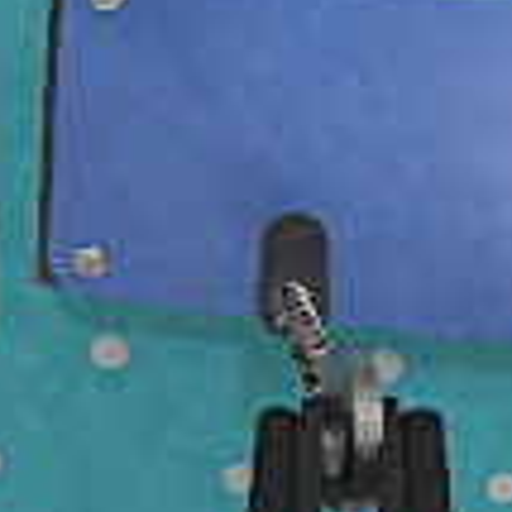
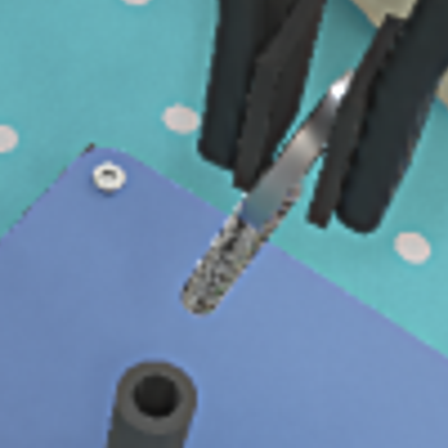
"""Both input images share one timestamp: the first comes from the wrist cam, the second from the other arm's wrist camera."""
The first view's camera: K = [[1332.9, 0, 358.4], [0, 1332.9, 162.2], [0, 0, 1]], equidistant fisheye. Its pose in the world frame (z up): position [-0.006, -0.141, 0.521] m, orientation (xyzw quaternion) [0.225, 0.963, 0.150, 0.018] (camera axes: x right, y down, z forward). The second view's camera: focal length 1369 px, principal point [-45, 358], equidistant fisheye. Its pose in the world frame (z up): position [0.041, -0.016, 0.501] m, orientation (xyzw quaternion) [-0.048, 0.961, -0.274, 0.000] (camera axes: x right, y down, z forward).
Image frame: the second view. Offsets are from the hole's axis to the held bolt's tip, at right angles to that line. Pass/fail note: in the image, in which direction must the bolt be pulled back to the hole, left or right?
Left

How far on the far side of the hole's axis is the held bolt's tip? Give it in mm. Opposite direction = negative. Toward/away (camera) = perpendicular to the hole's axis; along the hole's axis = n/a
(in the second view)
6.1

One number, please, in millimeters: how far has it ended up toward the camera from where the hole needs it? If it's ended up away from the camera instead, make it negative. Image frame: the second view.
-6.1 mm

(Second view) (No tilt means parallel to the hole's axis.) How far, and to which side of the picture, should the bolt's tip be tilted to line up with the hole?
12° to the right

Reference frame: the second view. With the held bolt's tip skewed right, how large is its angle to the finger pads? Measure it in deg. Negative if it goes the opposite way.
-13
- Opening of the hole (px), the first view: [292, 306]
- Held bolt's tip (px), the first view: [289, 298]
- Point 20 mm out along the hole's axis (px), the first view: [288, 397]
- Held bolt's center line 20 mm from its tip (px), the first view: [328, 388]
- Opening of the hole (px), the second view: [156, 396]
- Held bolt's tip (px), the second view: [198, 299]
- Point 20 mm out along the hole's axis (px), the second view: [180, 296]
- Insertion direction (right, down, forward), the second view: [0.02, 0.48, 0.88]
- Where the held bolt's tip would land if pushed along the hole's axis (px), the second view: [184, 350]
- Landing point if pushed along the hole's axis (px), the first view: [291, 256]
